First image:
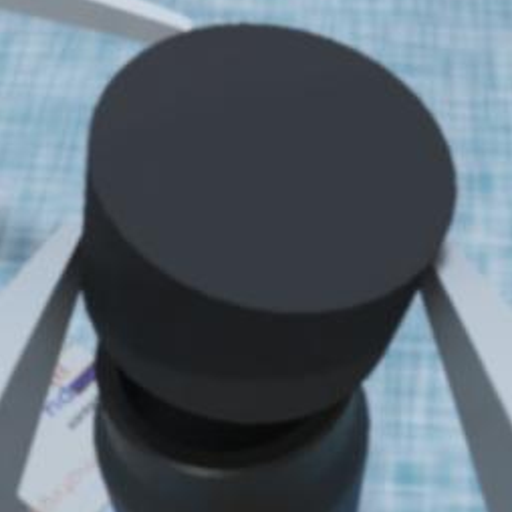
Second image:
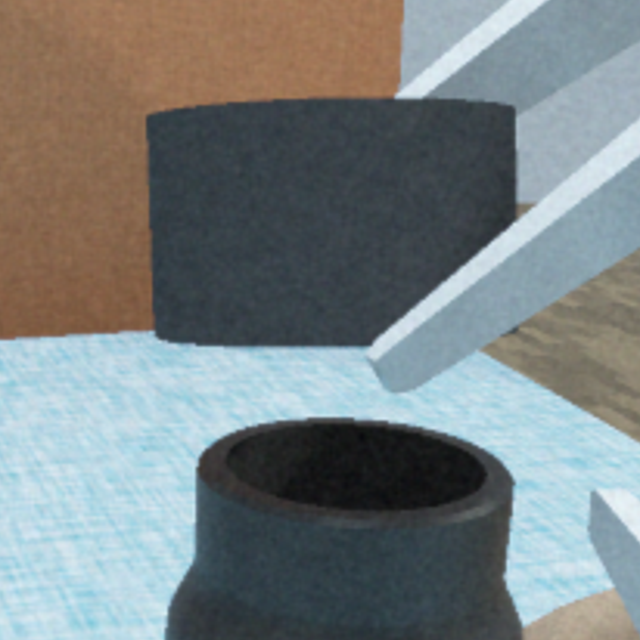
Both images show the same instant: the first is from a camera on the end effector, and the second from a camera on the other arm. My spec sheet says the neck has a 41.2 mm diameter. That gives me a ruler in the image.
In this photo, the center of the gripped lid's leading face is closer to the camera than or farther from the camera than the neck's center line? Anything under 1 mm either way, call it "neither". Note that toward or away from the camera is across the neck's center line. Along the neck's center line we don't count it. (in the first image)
Farther
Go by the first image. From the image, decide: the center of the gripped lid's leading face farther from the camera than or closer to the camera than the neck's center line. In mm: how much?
2 mm farther
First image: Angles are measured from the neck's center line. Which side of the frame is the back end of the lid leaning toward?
Right
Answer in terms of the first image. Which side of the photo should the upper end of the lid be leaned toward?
The left.
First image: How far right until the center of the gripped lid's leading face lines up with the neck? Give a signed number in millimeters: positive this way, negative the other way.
-3
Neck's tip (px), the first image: (225, 353)
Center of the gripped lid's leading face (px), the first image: (241, 278)
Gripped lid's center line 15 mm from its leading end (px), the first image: (259, 215)
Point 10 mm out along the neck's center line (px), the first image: (222, 318)
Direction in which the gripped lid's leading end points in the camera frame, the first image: [-0.16, 0.57, 0.80]
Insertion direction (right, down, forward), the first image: [0.02, 0.59, 0.81]
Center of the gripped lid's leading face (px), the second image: (336, 331)
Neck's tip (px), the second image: (356, 463)
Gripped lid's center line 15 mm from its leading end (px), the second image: (333, 213)
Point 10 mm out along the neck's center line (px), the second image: (361, 389)
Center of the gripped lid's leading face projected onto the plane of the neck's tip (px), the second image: (329, 458)
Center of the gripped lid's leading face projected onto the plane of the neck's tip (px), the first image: (244, 340)
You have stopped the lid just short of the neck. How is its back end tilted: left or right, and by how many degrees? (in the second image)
Left, 4°
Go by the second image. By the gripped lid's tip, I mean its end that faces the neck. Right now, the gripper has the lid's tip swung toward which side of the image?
Right
